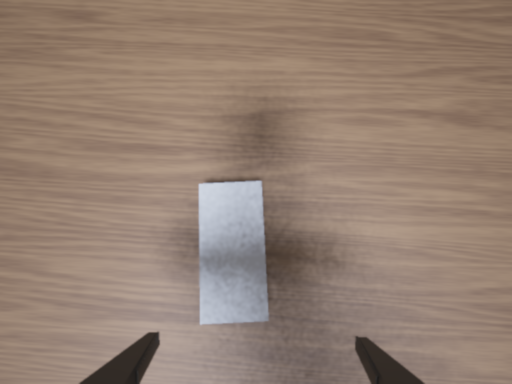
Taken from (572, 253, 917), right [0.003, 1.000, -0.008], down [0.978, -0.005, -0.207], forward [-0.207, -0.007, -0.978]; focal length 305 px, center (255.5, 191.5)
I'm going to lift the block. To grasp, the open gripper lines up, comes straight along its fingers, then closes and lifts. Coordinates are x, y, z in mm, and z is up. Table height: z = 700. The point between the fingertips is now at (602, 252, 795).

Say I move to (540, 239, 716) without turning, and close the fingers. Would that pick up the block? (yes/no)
yes
